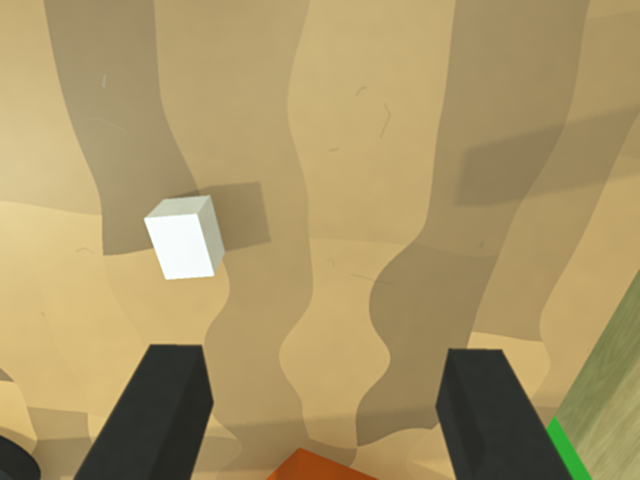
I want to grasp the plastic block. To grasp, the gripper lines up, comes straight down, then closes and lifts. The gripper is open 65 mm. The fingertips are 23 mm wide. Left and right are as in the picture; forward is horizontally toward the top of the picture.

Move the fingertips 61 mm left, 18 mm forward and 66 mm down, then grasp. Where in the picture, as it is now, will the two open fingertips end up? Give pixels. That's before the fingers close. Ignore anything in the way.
(101, 213) and (256, 215)

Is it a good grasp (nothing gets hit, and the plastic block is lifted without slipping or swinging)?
Yes

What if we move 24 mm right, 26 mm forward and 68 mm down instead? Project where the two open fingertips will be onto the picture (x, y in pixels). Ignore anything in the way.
(306, 194) and (466, 196)

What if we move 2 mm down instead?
(211, 367) and (438, 371)

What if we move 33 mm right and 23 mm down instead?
(327, 319) and (523, 322)

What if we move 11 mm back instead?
(214, 399) and (434, 402)
